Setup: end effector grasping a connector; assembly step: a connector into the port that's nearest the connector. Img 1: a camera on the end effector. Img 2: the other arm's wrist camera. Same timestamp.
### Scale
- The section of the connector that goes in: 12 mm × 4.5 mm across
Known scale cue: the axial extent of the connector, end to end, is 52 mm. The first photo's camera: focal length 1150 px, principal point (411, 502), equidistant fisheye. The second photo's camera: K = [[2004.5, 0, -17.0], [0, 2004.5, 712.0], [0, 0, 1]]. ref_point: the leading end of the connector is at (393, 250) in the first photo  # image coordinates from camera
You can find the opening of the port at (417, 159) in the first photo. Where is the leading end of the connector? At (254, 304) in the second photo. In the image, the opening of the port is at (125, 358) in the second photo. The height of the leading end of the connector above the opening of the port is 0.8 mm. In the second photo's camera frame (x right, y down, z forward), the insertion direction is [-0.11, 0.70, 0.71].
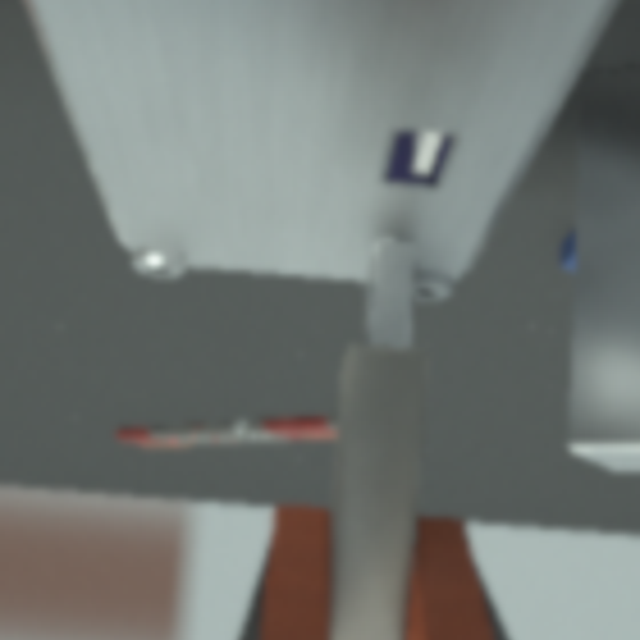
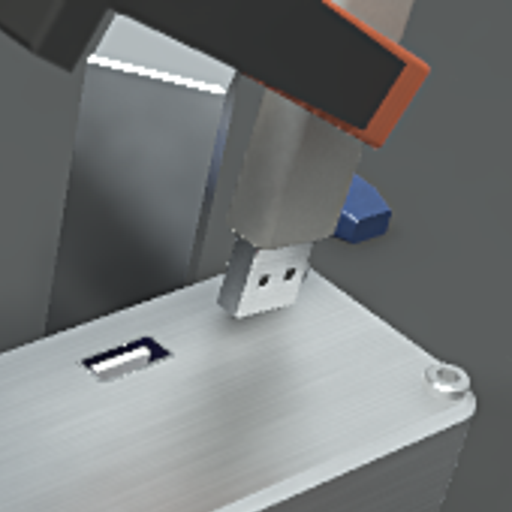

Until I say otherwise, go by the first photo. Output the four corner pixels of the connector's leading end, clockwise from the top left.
(377, 236), (419, 240), (407, 262), (369, 259)
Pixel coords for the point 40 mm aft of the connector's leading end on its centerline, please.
(364, 606)
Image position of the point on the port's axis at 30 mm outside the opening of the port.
(393, 480)
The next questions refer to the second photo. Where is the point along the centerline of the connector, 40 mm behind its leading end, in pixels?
(341, 38)
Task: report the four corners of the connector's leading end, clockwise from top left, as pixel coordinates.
(214, 303), (273, 289), (294, 305), (235, 319)
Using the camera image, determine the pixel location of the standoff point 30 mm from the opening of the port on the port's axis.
(163, 163)
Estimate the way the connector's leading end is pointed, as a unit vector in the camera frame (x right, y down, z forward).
[-0.20, 0.74, 0.65]
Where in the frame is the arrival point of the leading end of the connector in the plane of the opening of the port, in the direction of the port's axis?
(253, 309)
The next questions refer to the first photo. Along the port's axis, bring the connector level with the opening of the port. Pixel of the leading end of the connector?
(393, 243)
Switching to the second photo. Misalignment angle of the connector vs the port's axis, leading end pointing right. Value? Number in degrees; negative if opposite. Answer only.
-4
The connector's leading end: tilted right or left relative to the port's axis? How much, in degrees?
Left, 4°
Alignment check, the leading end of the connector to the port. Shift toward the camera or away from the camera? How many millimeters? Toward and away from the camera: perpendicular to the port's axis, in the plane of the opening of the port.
Toward, 18.5 mm
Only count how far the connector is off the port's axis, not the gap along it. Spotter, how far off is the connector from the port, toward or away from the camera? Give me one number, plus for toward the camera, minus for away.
-18.5 mm
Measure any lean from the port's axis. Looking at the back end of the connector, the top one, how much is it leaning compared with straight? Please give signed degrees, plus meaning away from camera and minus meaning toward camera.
+5°
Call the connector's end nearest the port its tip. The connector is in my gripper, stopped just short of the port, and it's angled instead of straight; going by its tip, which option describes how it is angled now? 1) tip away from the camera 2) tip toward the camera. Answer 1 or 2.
2
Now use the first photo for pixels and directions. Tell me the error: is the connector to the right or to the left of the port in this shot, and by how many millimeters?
To the left, 1.7 millimeters
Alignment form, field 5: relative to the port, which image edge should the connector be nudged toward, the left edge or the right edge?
Right edge
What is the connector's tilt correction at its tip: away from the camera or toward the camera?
The tip needs 6° away from the camera.
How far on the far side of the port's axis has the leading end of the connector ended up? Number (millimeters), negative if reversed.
24.4
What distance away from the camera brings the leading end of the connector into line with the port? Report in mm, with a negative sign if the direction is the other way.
-24.4
